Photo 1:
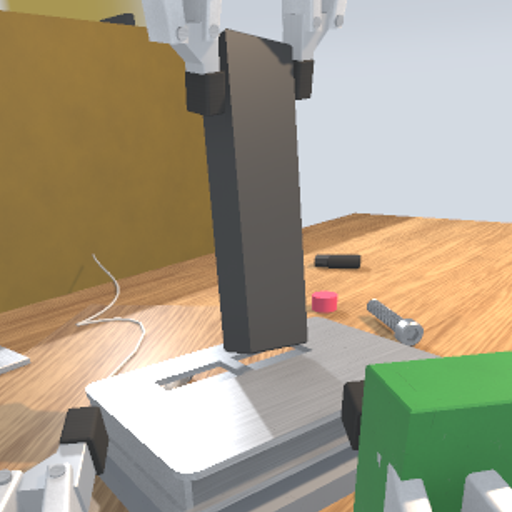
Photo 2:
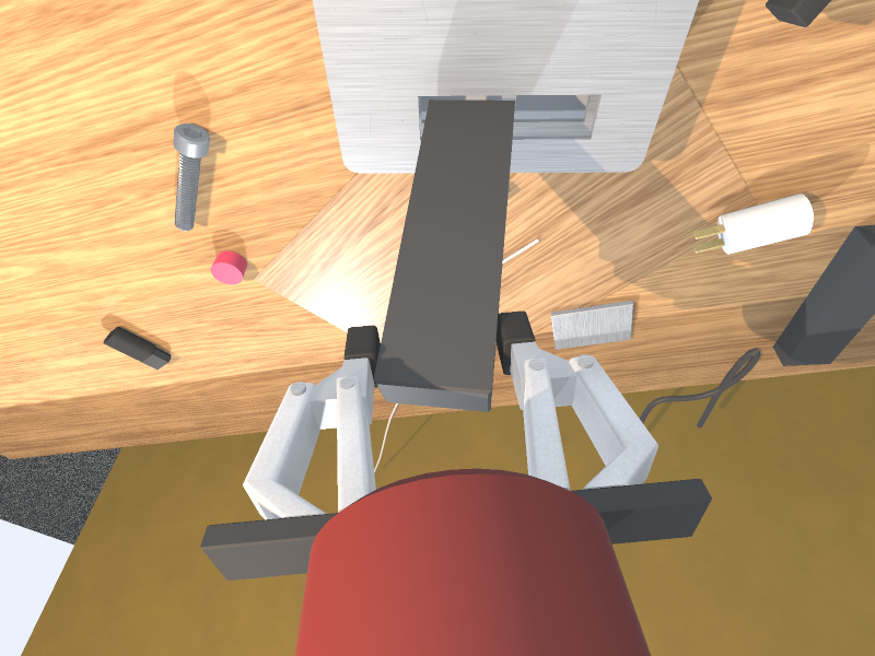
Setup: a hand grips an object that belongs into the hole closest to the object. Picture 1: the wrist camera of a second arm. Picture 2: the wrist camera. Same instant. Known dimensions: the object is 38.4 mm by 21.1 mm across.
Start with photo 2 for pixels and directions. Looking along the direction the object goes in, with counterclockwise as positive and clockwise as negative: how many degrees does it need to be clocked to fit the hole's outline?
-3°

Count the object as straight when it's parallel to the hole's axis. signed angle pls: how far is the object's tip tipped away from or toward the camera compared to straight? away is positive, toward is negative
-13°

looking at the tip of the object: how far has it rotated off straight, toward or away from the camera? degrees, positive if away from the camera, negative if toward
-13°

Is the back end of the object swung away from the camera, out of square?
Yes

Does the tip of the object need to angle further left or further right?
Further left

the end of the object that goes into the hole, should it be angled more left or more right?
left

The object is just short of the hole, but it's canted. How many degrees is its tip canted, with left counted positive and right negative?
-7°

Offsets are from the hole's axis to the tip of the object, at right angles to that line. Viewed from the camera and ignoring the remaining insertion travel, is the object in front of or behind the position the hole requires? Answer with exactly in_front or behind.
in_front

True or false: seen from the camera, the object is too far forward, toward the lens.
True

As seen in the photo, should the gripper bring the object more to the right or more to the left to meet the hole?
It should bring it more to the left.

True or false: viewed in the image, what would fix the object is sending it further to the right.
False

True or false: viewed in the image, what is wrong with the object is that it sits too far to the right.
True
